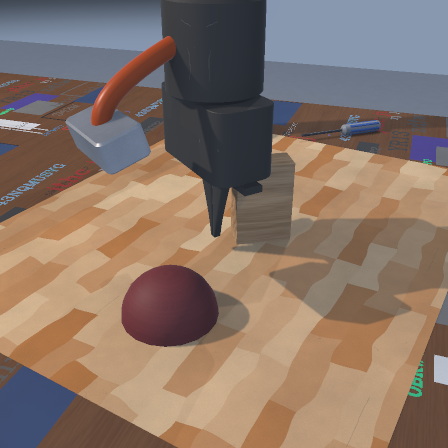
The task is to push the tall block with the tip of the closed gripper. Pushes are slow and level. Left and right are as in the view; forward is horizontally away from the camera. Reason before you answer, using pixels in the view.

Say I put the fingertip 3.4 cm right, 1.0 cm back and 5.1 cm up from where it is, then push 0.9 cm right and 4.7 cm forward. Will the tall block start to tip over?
Center of mass: (261, 198)
Path: (257, 187) to (265, 164)
The push is 6.4 cm up, and the edge of the base is 1.4 cm past the center of mass.
Tipping takes table friction over about 0.2, and most tables have more.
Answer: Yes.
